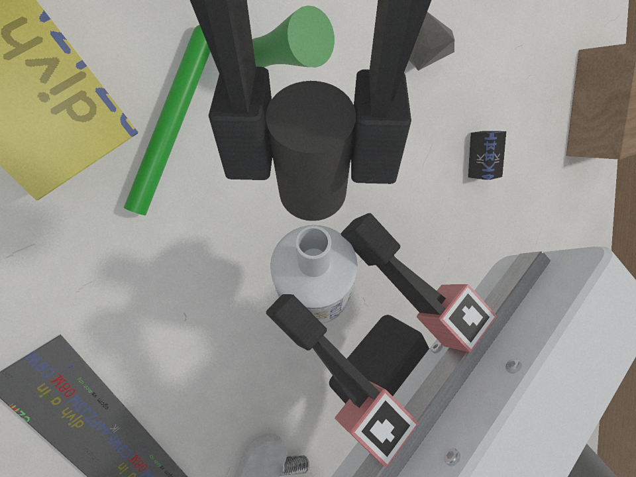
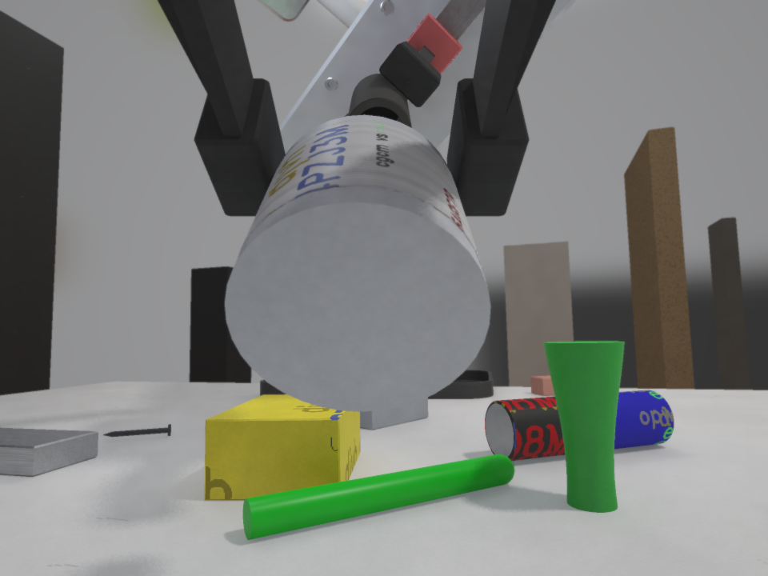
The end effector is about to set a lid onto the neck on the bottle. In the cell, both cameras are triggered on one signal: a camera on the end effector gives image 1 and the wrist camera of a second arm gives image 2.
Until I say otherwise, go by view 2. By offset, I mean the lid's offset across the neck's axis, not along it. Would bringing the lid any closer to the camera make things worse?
No
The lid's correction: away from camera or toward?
Toward the camera.
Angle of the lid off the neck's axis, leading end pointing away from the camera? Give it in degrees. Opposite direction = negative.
0
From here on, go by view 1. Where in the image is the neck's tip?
(313, 241)
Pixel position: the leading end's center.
(312, 191)
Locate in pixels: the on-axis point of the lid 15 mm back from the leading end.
(311, 155)
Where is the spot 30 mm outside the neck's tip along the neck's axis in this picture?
(311, 192)
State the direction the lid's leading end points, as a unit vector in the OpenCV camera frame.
[0.00, 0.39, 0.92]
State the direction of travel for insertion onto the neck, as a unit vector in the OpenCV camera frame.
[0.00, 0.39, 0.92]
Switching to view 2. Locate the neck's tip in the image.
(366, 162)
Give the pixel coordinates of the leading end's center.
(378, 132)
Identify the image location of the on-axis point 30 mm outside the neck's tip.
(369, 119)
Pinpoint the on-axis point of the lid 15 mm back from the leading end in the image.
(379, 115)
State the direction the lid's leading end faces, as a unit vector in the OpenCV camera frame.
[0.00, 0.57, -0.82]
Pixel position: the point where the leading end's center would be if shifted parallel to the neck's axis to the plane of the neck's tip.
(379, 171)
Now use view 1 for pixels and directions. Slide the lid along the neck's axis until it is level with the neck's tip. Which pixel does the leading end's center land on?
(313, 232)
